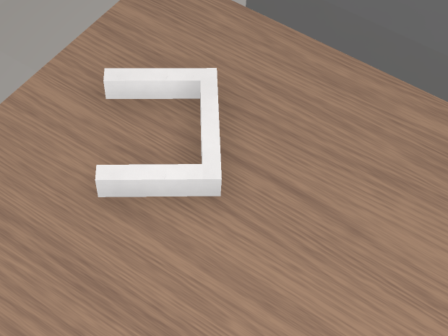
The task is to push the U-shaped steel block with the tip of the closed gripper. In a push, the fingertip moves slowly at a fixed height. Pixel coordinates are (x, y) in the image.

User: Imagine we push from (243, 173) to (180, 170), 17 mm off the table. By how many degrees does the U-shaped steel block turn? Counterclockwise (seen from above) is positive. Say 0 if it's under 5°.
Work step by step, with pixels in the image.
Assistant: In the image, it goes mostly left.
The center of mass is at (175, 129).
The push's line passes below the center of mass.
Pushing left, below the center of mass, turns it clockwise.
Answer: -23
